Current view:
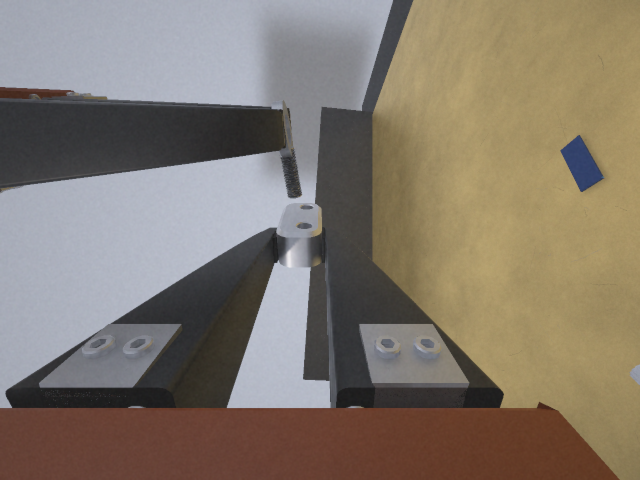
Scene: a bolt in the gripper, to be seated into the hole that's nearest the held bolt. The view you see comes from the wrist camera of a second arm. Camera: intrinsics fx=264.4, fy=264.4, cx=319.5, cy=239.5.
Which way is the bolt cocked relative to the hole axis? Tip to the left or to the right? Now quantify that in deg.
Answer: Right, 7°

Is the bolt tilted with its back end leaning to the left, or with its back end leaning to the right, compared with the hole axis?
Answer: Left
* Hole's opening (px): (304, 225)
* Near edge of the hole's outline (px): (304, 228)
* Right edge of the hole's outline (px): (312, 224)
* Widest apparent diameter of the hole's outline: 16 px
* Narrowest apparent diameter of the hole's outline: 6 px
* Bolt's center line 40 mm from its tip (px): (280, 112)
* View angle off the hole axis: 66°
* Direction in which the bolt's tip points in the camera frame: [0.13, 0.87, 0.47]
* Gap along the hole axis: 16.8 mm
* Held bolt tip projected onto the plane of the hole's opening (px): (296, 225)
